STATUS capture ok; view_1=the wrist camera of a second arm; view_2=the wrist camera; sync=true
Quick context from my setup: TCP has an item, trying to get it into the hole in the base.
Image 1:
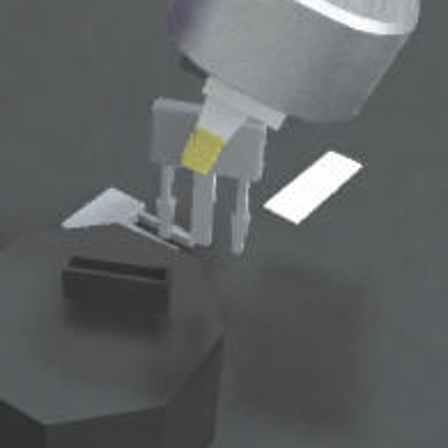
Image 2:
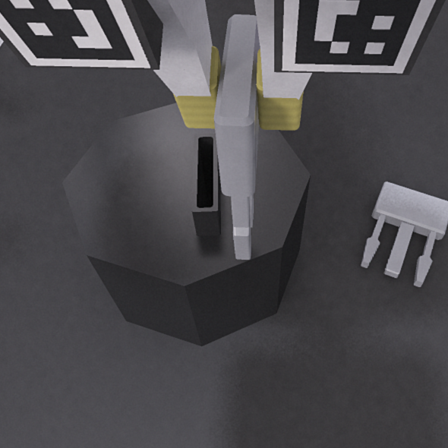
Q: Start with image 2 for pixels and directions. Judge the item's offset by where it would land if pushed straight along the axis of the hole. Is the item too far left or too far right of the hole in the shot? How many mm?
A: Right, 10.8 mm
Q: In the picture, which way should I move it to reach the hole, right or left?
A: left
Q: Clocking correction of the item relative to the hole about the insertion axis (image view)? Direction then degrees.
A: CCW 6 deg
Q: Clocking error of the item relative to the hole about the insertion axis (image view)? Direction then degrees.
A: CW 6 deg
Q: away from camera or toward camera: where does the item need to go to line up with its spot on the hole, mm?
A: away from camera, 25.2 mm
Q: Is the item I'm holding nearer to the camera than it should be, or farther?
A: It's nearer than it should be.
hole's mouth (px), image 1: (117, 268)
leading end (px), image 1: (200, 241)
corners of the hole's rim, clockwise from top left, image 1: (71, 255), (167, 269), (164, 280), (67, 266)
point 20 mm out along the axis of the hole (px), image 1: (118, 217)
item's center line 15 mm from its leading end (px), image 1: (203, 204)
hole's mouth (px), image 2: (205, 170)
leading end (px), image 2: (245, 219)
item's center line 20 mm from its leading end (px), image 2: (244, 170)
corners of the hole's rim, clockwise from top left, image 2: (198, 136), (213, 136), (213, 207), (196, 208)
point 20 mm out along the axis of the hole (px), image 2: (198, 120)
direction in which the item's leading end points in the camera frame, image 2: [-0.03, 0.53, 0.85]
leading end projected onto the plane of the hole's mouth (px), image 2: (246, 230)
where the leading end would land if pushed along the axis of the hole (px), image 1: (200, 253)
